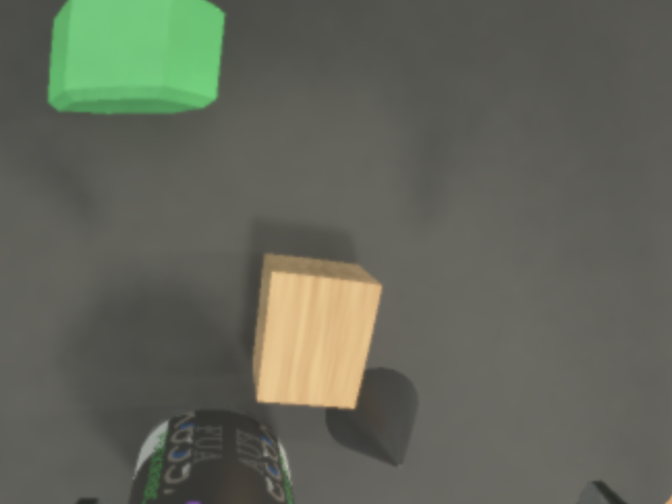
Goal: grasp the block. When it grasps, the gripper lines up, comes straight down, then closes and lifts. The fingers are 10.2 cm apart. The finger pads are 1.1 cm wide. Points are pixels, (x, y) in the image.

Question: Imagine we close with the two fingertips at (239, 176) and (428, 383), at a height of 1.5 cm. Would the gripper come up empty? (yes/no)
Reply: yes
